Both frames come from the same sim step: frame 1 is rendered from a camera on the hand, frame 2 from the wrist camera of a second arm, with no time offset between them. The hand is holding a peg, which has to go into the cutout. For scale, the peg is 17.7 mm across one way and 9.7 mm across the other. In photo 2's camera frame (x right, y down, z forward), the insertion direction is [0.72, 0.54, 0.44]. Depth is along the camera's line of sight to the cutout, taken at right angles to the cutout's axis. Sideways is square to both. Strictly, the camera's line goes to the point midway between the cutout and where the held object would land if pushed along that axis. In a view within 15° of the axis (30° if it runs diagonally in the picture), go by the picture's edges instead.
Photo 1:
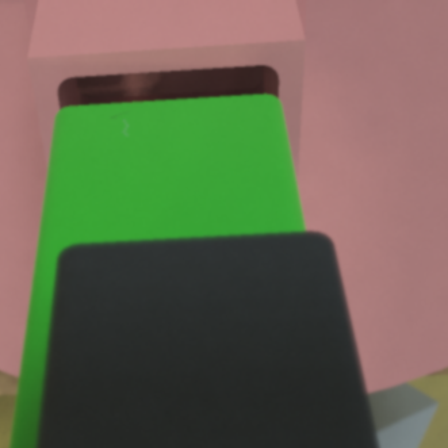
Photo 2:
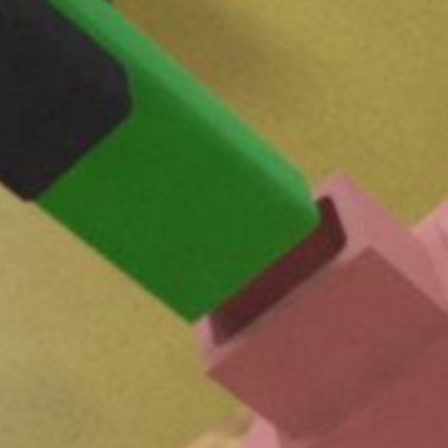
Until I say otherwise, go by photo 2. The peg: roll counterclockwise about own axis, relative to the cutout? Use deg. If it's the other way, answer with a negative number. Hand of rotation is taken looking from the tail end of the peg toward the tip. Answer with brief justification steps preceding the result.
Across its tip, its midline runs from (182, 300) to (312, 195)
Matched to the cutout, that would run from (182, 300) to (312, 195)
So it's rolled about 0°
Final answer: 0

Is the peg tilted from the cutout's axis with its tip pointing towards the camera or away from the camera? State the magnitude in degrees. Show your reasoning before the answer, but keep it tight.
If it were straight, the peg would be seen about 58° from end-on
It's seen about 58° from end-on
Its tail end leans 58 - 58 = 0°
Final answer: 0 deg

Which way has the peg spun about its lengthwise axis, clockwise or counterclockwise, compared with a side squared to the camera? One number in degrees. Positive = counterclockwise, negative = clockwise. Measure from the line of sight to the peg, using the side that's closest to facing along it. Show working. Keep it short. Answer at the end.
Across its tip, its midline runs from (182, 300) to (312, 195)
Square to the camera, that would run from (189, 315) to (302, 181)
So it's rolled about 20° clockwise
Final answer: -20
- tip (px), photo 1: (170, 153)
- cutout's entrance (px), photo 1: (170, 124)
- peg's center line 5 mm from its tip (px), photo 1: (171, 191)
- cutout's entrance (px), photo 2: (272, 270)
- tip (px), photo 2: (245, 248)
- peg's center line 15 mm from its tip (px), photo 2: (144, 165)
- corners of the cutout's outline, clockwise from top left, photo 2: (202, 292), (329, 189), (350, 245), (215, 351)
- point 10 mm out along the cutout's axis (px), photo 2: (208, 217)
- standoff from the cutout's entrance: 4.2 mm
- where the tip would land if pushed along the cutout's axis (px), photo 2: (272, 270)
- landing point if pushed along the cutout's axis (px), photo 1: (169, 125)
